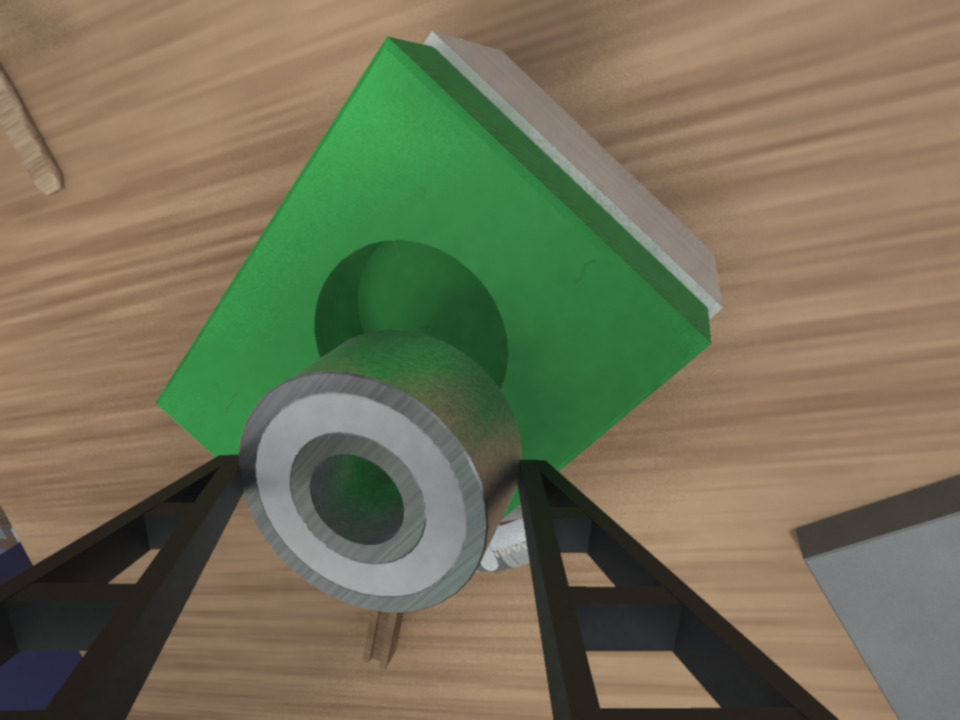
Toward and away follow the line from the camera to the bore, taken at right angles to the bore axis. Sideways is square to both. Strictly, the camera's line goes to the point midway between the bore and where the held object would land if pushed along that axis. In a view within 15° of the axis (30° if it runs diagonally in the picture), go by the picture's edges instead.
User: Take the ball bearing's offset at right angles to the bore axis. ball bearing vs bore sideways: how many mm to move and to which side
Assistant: 13 mm, left

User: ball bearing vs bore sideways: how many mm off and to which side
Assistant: 13 mm, right

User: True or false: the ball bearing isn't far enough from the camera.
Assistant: False
